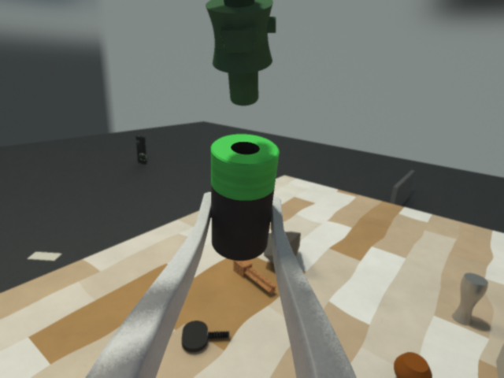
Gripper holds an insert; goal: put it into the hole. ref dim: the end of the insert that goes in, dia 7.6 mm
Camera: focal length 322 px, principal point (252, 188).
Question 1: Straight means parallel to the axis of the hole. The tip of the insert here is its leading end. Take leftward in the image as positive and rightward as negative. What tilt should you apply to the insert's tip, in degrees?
6°
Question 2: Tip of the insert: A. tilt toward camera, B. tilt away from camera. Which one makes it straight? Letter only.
A
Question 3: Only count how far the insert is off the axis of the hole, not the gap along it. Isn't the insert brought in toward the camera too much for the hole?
No
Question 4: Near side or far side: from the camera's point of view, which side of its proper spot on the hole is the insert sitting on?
Far side
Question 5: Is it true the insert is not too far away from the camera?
No
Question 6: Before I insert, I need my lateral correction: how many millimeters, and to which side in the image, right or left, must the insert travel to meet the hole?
1.0 mm, right
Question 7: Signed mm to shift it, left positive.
-1.0 mm
